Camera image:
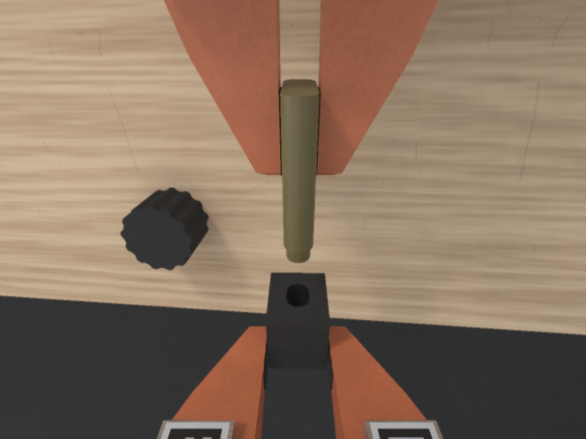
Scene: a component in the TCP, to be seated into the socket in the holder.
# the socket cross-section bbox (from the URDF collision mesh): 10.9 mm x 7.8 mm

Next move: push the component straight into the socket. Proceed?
Yes. It's lined up and straight, so push it straight in.
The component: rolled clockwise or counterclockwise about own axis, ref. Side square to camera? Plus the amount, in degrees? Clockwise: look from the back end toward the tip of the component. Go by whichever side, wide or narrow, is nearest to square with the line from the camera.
0°
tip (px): [298, 253]
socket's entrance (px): [297, 295]
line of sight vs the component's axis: 53°
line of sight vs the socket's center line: 46°
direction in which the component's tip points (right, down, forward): [0.00, 0.86, 0.51]
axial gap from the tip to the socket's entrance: 17.7 mm
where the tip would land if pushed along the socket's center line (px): [297, 295]
